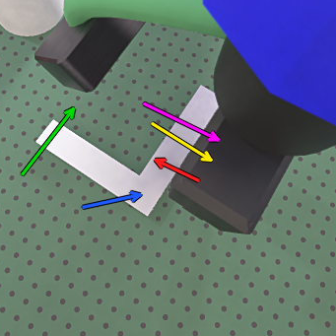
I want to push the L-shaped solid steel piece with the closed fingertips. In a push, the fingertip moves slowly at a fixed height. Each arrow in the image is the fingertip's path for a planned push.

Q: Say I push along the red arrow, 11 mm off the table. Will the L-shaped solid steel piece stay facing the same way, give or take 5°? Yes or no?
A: Yes
